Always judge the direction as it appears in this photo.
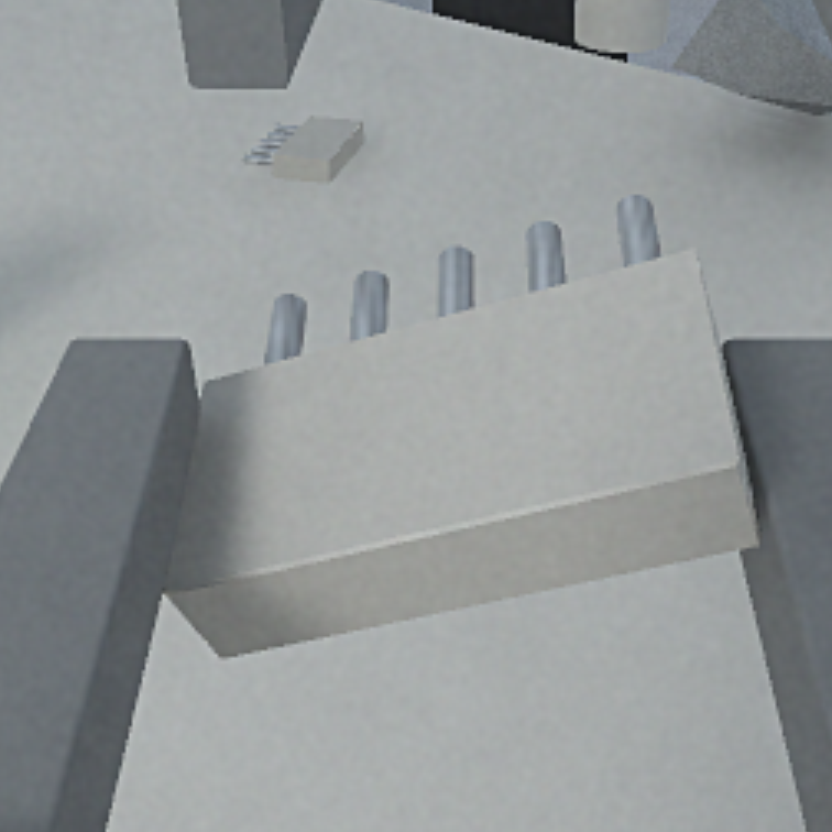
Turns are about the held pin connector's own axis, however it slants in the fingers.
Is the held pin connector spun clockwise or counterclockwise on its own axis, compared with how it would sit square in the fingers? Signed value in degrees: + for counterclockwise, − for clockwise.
20
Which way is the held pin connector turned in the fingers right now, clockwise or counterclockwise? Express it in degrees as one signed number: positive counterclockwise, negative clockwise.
20
